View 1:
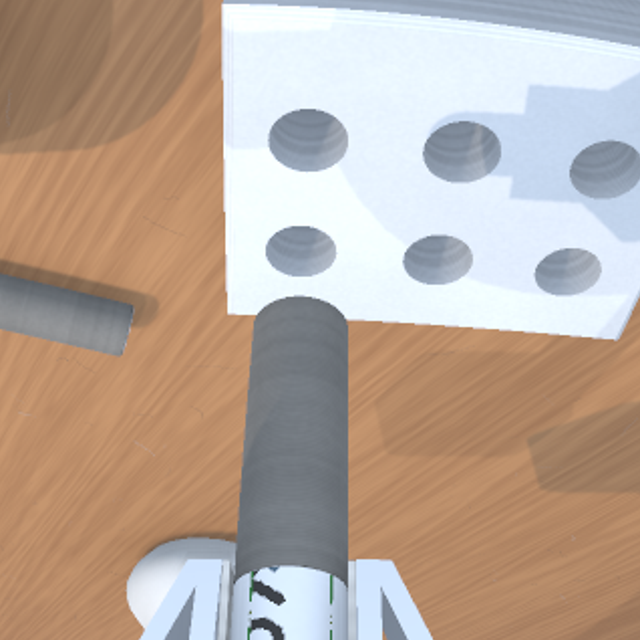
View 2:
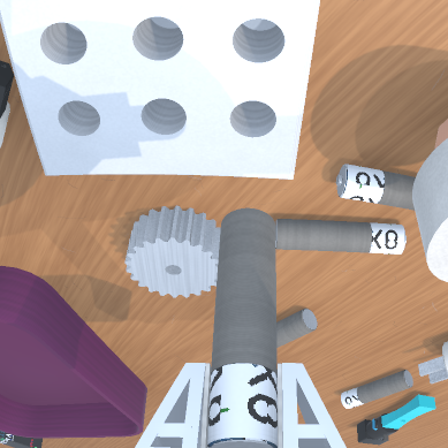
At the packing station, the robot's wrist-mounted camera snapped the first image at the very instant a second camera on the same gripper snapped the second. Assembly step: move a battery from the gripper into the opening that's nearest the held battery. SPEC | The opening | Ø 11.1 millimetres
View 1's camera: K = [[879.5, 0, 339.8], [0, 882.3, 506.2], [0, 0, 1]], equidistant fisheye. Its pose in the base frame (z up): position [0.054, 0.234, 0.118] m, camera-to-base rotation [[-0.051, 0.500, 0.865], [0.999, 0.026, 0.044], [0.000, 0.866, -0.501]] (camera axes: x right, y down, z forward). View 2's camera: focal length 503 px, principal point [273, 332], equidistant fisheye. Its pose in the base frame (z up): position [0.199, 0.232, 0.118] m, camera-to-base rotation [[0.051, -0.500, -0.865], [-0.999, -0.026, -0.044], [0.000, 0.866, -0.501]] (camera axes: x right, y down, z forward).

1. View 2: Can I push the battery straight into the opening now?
Yes. It's lined up and straight, so guide it straight in.
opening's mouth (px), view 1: [308, 141]
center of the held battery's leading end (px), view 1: [300, 326]
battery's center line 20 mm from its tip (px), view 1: [294, 479]
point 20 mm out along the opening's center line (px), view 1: [304, 237]
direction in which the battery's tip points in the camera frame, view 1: [0.01, -0.87, 0.50]
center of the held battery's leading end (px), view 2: [248, 225]
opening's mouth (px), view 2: [253, 119]
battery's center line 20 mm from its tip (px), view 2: [245, 313]
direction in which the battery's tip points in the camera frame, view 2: [-0.01, -0.87, 0.50]
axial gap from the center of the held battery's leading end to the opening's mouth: 35 mm
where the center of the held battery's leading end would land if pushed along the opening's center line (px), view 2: [253, 119]
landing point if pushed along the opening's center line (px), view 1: [308, 140]
